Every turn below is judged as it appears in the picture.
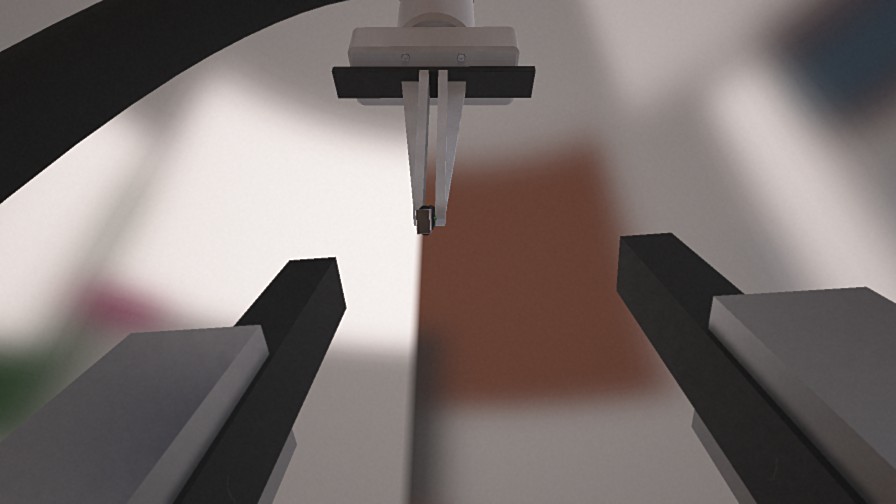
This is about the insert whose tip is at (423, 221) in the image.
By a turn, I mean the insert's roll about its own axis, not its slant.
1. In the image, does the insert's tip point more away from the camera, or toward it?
toward

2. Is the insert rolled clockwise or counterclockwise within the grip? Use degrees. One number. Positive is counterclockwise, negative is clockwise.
2

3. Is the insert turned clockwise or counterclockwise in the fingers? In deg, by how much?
2 degrees counterclockwise
